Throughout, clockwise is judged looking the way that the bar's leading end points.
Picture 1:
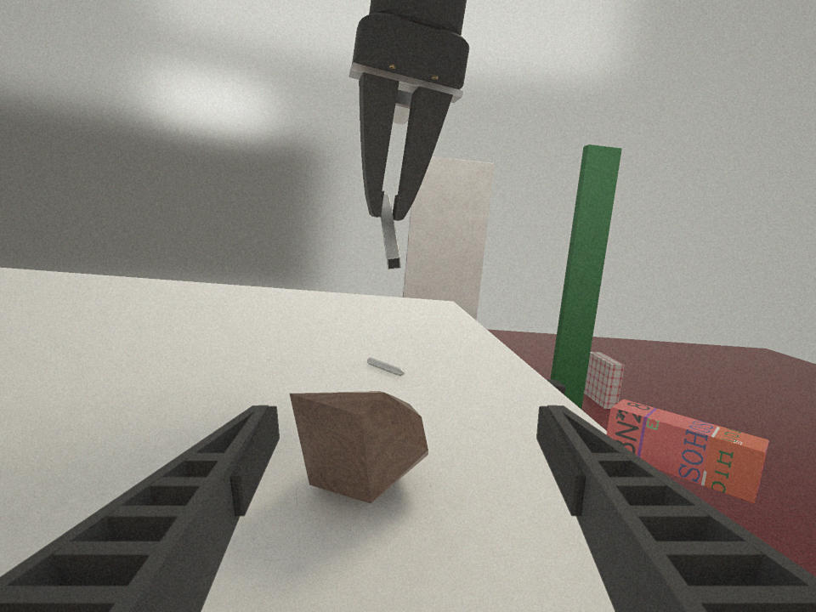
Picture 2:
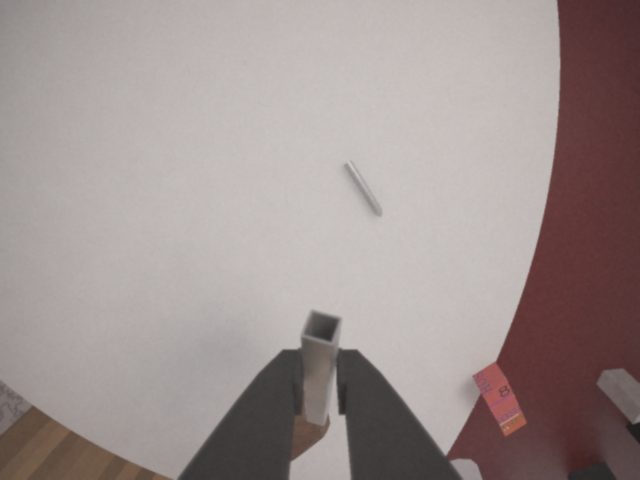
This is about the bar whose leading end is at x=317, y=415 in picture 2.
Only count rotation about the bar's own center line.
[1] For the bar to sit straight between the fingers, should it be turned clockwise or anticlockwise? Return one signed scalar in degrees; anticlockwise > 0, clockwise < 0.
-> 18
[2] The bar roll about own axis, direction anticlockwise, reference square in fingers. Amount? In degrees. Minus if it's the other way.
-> -18
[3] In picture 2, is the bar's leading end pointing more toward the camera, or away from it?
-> Away
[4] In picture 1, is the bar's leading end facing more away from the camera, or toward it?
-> Toward
